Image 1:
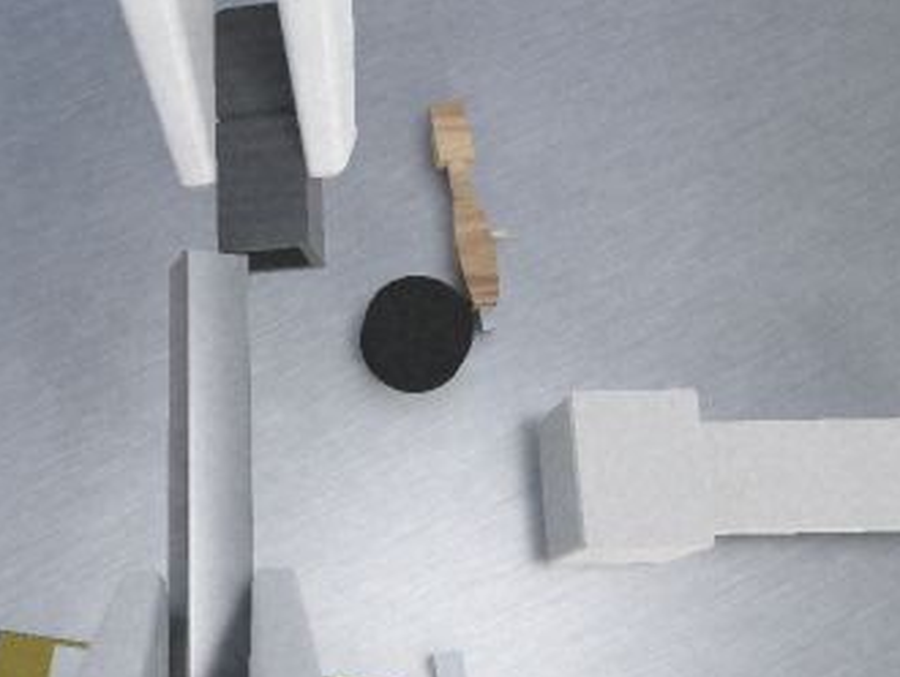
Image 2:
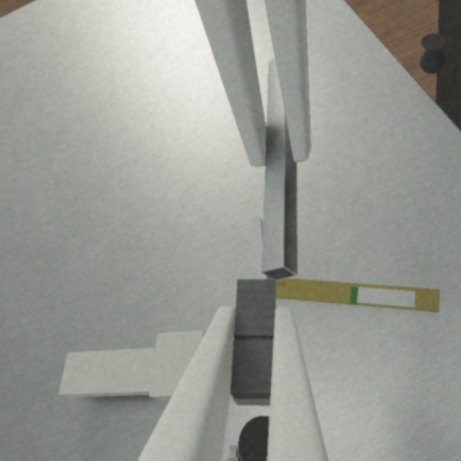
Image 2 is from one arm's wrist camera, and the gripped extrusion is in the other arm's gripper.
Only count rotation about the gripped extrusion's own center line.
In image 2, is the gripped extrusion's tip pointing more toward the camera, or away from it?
Toward
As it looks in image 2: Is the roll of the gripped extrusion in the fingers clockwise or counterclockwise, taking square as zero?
Counterclockwise
